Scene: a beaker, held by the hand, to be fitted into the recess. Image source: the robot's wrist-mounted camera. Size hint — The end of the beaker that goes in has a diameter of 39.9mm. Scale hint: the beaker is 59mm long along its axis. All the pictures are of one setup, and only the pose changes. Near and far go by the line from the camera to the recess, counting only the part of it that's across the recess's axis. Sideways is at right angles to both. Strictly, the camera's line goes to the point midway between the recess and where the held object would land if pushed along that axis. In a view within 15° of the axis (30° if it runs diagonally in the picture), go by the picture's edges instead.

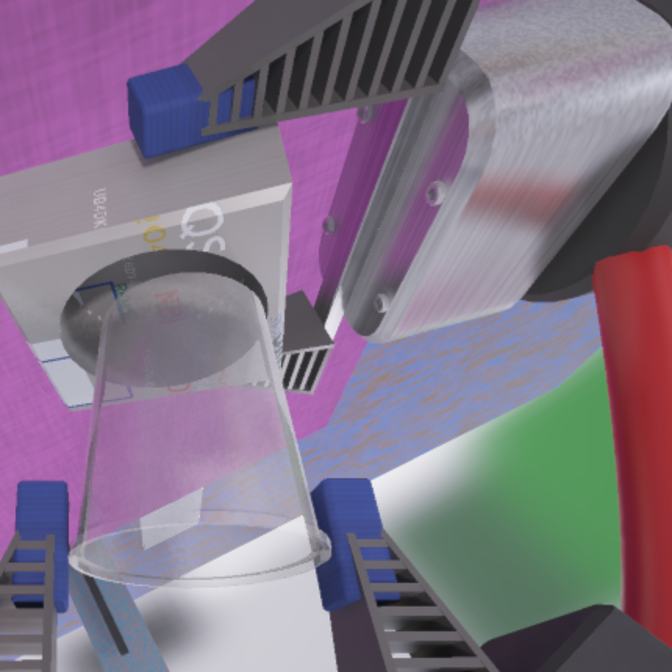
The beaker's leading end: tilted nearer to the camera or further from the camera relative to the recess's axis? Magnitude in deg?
1° nearer
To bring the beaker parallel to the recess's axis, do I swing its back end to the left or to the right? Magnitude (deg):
2° right

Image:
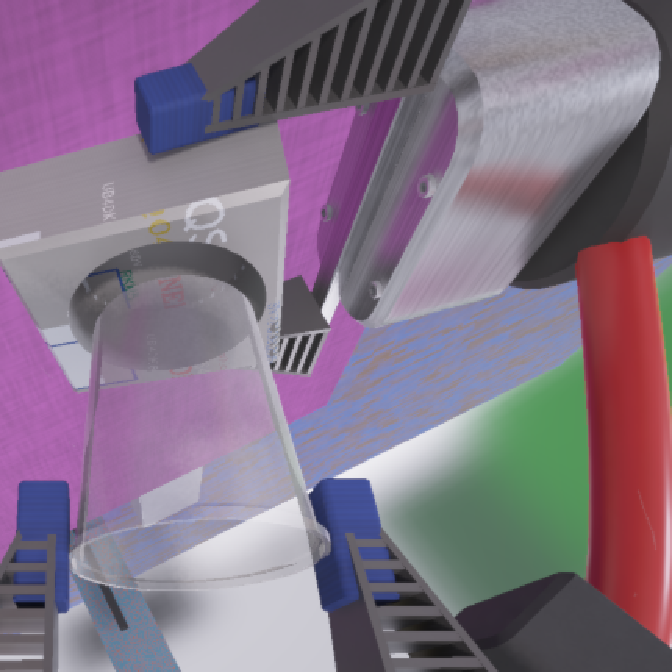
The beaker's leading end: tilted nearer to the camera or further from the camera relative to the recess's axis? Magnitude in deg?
2° further
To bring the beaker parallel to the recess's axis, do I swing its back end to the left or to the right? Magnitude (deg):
0°

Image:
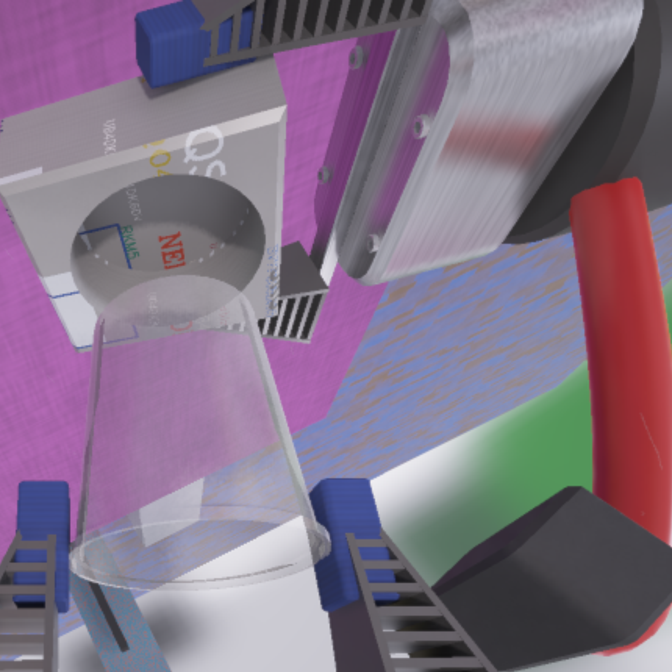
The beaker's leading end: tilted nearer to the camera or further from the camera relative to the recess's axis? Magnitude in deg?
0°
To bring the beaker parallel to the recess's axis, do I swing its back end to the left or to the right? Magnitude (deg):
0°

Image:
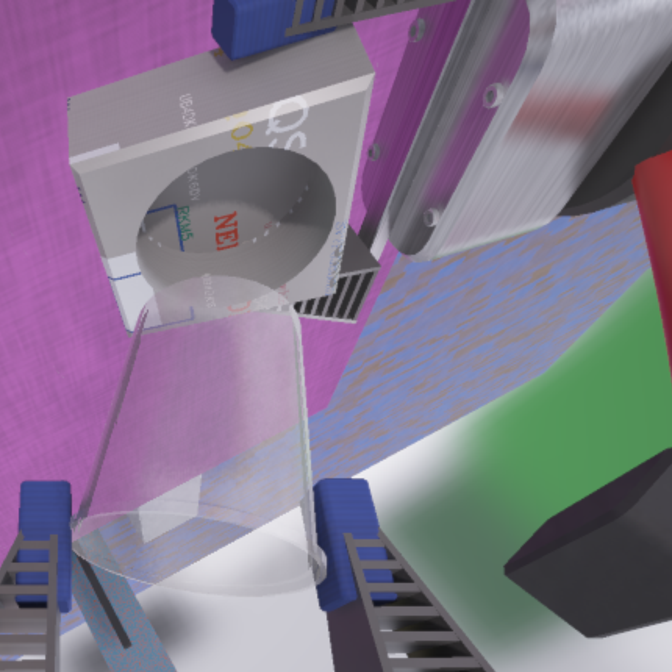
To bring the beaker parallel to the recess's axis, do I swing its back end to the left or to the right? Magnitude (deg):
13° right

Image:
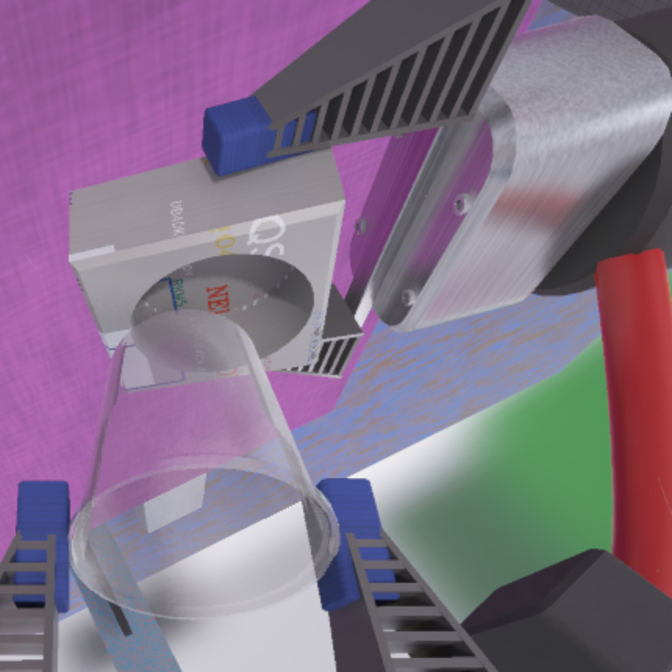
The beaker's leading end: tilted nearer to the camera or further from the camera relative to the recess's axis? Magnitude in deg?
20° further
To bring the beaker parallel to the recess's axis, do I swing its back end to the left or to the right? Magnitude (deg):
1° left

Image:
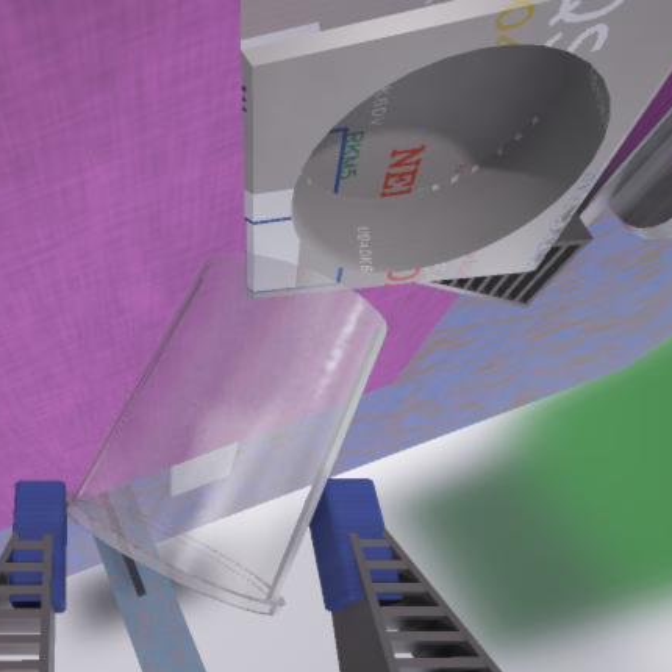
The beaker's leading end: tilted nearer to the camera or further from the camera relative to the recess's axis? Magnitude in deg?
11° nearer
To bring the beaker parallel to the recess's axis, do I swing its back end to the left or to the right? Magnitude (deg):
29° right

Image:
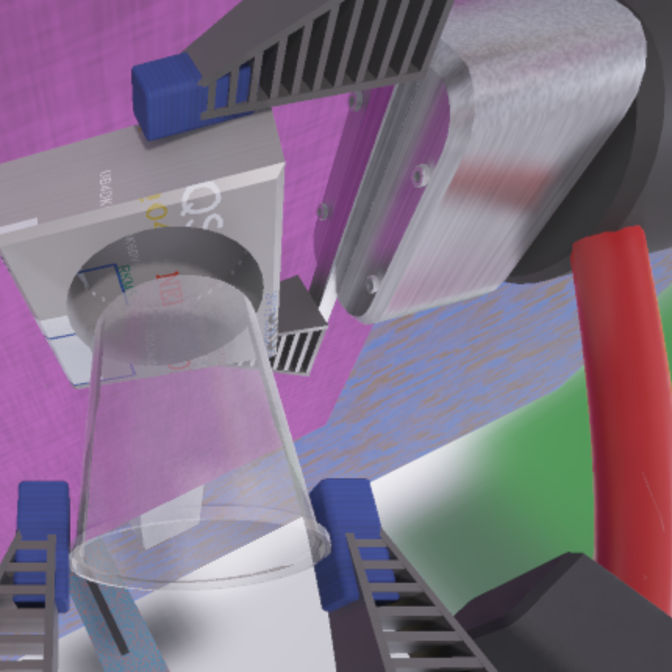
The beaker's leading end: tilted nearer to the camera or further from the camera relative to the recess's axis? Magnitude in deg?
0°
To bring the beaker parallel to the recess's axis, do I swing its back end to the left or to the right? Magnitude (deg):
0°

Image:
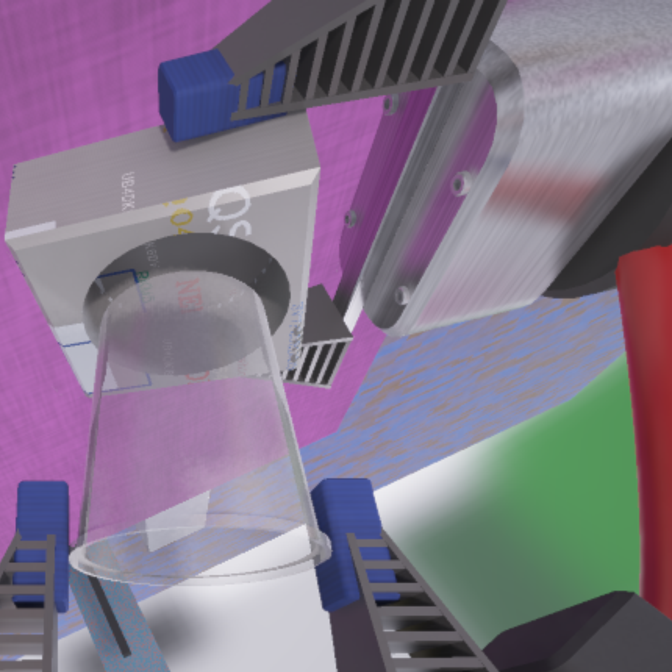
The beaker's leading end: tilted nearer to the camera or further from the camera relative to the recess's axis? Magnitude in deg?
3° nearer
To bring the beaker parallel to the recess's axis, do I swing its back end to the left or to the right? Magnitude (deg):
0°
